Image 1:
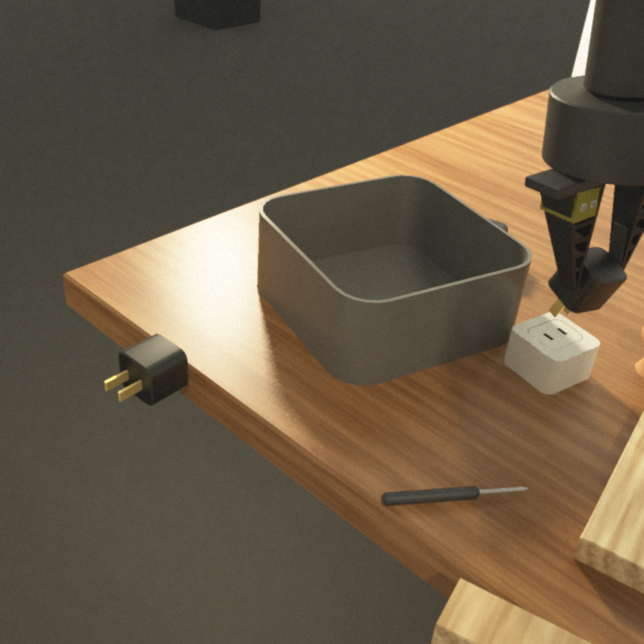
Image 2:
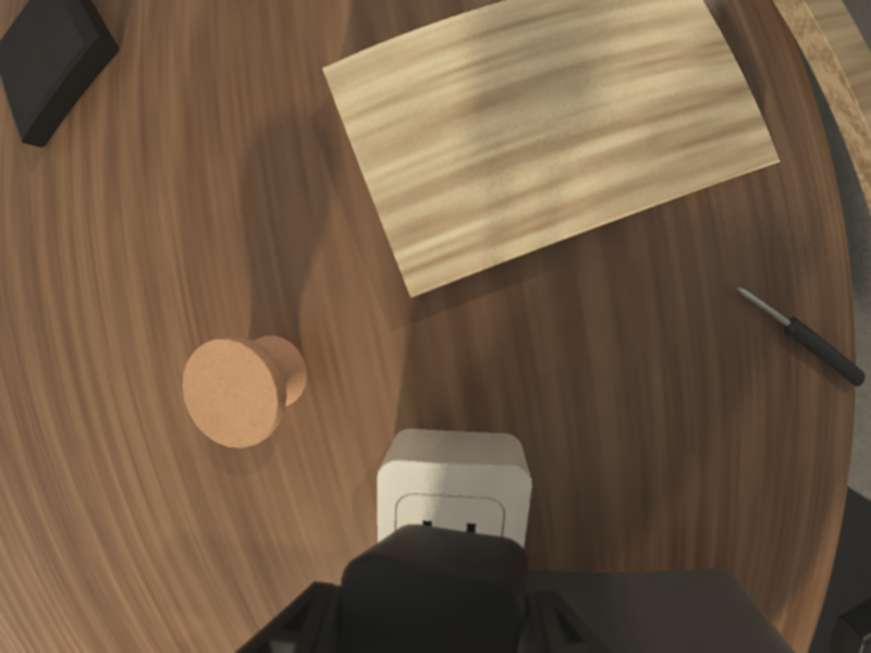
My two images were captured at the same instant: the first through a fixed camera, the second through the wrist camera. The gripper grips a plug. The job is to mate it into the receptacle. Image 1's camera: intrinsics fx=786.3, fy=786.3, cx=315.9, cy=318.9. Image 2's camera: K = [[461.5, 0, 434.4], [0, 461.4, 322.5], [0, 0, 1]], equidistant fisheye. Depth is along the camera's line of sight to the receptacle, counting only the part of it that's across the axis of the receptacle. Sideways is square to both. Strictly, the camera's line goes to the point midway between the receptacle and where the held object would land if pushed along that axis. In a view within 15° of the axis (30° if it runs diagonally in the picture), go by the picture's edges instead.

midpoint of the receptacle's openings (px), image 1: (555, 334)
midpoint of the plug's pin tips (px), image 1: (558, 312)
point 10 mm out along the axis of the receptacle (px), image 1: (559, 321)
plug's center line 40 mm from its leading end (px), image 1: (596, 268)
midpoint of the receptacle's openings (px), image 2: (448, 532)
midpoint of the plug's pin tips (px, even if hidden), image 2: (463, 567)
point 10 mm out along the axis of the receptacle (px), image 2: (447, 551)
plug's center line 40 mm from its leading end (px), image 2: (428, 631)
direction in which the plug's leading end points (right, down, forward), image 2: [0.21, 0.22, 0.95]
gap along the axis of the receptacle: 19 mm
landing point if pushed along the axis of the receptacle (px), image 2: (465, 530)
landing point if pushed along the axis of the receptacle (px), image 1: (551, 336)

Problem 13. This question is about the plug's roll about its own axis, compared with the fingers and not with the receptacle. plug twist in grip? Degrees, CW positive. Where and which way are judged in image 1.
+4.7°

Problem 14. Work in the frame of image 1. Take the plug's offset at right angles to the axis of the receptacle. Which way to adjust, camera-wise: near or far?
Far.

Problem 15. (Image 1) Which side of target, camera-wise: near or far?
Near.

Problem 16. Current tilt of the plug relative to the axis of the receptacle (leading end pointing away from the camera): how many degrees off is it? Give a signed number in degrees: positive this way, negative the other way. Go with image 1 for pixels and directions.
3.1

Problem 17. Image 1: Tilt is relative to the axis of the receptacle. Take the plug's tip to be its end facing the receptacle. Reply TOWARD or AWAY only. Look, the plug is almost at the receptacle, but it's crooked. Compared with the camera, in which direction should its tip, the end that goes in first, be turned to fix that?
TOWARD

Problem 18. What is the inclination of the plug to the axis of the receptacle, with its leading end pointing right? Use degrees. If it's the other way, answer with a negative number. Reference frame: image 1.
-20.0

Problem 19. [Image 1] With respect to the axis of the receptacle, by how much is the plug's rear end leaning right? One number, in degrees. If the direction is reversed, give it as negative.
20.0
